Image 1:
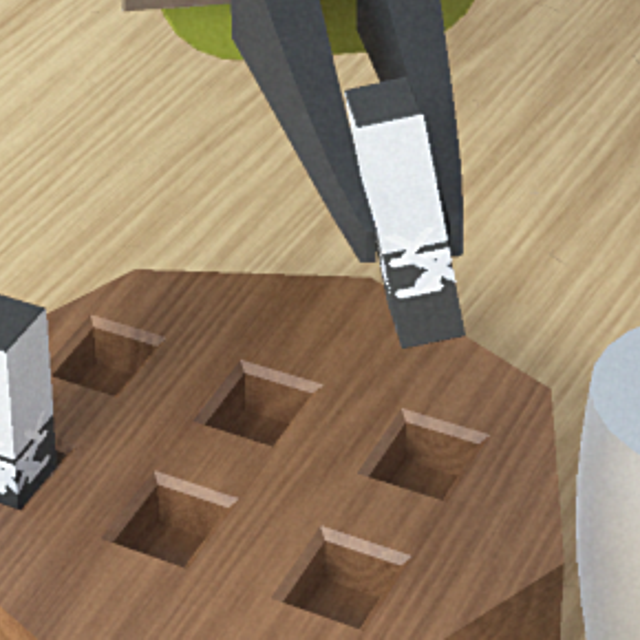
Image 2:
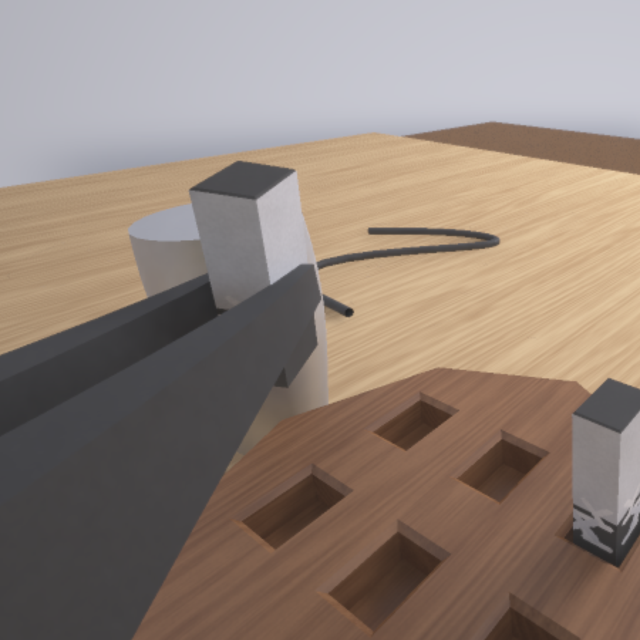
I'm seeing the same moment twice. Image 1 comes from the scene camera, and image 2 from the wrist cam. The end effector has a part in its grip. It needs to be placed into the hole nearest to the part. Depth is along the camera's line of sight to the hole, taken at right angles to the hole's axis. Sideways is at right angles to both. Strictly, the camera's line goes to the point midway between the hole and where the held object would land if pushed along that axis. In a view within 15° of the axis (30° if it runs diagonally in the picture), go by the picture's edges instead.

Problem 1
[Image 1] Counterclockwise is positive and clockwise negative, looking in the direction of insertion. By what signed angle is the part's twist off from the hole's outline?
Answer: +32°
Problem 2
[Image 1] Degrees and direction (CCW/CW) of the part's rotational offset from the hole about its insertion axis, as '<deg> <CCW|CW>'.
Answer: 32 CCW
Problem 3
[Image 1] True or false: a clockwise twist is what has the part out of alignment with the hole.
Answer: False
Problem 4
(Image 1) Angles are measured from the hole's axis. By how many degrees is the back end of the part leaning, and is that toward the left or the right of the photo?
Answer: 10°, toward the left.
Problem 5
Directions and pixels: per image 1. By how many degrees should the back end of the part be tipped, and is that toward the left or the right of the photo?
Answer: 10°, toward the right.
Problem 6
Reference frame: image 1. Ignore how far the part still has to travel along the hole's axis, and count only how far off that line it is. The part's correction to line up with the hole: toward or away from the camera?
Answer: Away
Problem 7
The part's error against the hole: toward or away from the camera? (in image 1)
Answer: Toward
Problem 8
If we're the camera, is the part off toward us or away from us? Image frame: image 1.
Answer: toward us
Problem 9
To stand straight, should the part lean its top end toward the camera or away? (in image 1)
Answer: toward
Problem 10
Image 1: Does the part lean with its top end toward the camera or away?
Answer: away
